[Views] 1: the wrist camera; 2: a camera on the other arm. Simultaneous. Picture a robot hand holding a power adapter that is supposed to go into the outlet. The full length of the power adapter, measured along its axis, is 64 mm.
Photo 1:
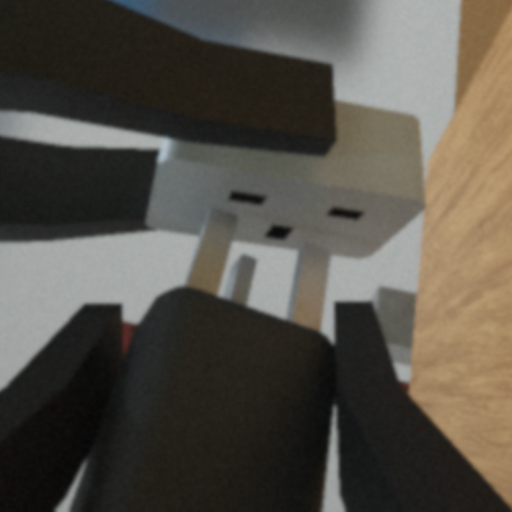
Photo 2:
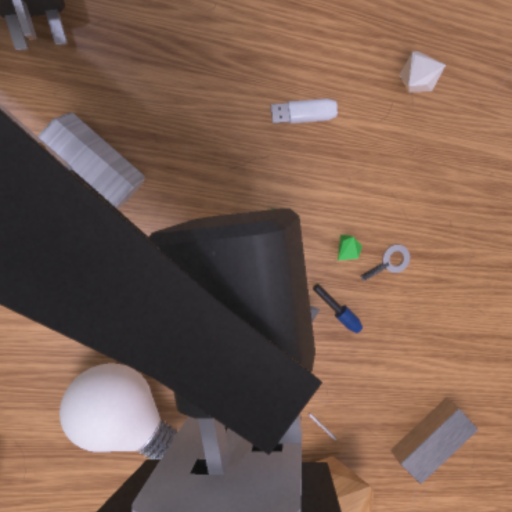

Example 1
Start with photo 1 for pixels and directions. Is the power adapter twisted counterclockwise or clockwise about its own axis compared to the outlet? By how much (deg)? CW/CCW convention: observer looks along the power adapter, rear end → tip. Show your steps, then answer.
Across its tip, its midline runs from (197,227) to (311,269)
Matched to the outlet, that would run from (195,231) to (313,266)
So it's rolled about 7° clockwise
So: 7° clockwise
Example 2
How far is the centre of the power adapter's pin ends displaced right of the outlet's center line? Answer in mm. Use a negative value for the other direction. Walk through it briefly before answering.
Tip at (255,248), outlet at (286,221)
Gap along the axis ≈ 4.8 mm
Pushed straight in, it lands at (257,228)
Its miss has a component of 28.4 px left
Scale that way ≈ 4.33 px/mm
Offset = 28.4 / 4.33 = 6.6 mm
So: -6.6
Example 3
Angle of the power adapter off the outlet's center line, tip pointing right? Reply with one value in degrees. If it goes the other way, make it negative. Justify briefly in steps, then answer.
Tip at (255,248)
30 mm back along its center line: (220,395)
If it were straight, that would be at (239,403)
The difference has a component of 18.9 px left
At about 5.16 px/mm, that's 18.9 / 5.16 = 3.7 mm
Its rear end leans asin(3.7 / 30) = 7° that way, so its tip points right
So: +7
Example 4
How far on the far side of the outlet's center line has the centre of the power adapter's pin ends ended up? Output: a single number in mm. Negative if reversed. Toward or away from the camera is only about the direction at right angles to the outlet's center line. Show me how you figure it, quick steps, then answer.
Photo 1: tip at (255,248), outlet at (286,221)
Photo 2: tip at (263,440), outlet at (242,446)
Let g be the gap along the axis, d the offset away from photo 1's camera, and s the offset to the right in photo 1
s ≈ -6.5 mm
In photo 1 it looks 6.4 mm out along the axis: 0.94 g + 0.35 d + 0.01 s = 6.4
In photo 2 it looks 5.9 mm across the axis (right is positive): 1.0 d - 0.05 s = 5.9
Solving: g = 4.8 mm, d = 5.6 mm
So: +5.6
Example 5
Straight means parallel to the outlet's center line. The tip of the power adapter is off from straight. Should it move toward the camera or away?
toward
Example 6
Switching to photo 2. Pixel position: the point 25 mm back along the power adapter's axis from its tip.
(250,361)
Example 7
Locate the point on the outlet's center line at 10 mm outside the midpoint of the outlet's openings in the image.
(242,414)
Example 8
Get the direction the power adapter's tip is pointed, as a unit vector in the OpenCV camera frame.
[0.12, 0.97, 0.22]
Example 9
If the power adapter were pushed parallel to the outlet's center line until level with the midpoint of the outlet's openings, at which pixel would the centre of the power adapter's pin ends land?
(263,456)
